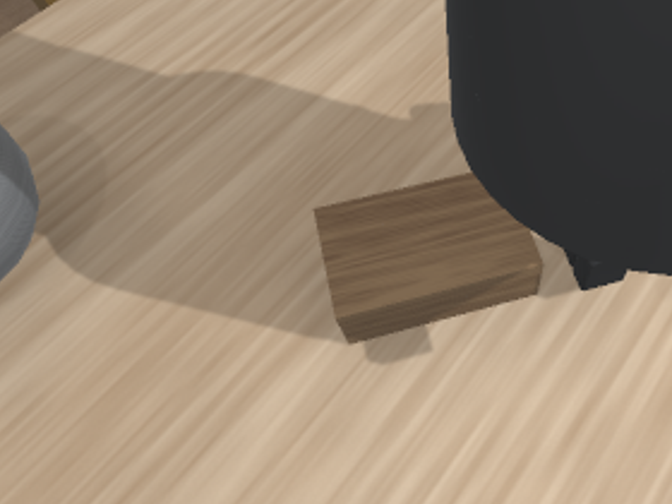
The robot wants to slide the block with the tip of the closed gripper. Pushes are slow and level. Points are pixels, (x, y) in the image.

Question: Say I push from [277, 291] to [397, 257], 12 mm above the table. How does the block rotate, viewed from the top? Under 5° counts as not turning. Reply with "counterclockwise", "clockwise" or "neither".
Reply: neither

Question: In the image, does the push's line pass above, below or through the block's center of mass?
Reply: Through it

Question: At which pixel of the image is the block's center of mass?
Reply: [428, 252]
